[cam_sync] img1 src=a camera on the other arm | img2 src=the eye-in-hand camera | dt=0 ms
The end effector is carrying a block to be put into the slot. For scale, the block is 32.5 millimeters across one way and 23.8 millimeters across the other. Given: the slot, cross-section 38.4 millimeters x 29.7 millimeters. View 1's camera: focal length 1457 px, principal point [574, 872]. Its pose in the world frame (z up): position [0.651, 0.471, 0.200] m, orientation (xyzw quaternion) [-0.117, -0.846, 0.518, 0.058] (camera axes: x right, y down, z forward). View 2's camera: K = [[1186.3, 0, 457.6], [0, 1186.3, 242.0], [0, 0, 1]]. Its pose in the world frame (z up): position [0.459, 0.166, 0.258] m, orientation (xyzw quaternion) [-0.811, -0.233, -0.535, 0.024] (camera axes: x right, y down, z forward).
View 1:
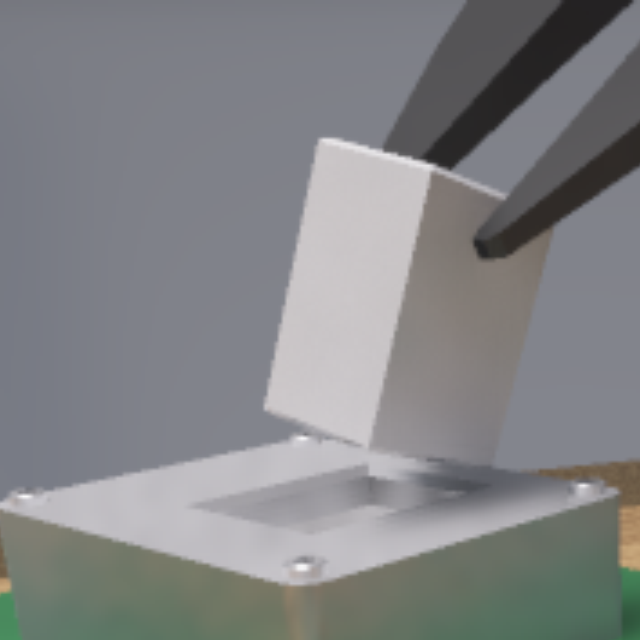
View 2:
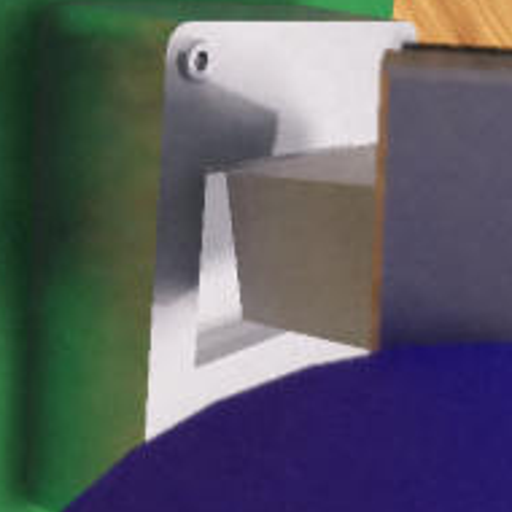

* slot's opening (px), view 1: [342, 495]
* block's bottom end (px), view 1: [380, 442]
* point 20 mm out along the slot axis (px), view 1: [330, 374]
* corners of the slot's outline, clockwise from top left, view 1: [199, 505], [367, 465], [480, 486], [311, 530]
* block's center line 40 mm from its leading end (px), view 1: [438, 193]
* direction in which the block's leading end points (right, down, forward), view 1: [-0.28, 0.90, 0.34]
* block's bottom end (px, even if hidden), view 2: [311, 226]
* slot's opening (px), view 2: [279, 248]
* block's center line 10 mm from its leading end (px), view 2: [350, 231]
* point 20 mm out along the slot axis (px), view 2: [376, 273]
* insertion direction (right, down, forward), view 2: [-0.88, -0.21, 0.43]
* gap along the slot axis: 9.0 mm
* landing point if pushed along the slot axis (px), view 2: [267, 215]
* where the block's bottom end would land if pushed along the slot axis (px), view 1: [385, 495]
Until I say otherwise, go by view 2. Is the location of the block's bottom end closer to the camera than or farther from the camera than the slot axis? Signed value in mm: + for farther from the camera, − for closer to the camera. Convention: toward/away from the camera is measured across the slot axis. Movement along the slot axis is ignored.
-6.0
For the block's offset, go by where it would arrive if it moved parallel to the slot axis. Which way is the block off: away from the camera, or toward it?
toward
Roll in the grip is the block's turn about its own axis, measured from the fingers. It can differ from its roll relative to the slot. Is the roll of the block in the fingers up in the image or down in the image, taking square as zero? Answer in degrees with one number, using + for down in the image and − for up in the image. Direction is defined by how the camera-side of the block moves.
+1.3
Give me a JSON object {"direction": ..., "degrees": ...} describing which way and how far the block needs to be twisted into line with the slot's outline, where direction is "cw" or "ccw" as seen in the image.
{"direction": "cw", "degrees": 4.9}
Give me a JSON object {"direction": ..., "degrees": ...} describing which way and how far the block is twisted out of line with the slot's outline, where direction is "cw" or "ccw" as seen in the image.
{"direction": "ccw", "degrees": 4.9}
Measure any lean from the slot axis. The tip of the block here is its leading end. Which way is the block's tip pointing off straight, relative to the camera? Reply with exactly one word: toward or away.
away
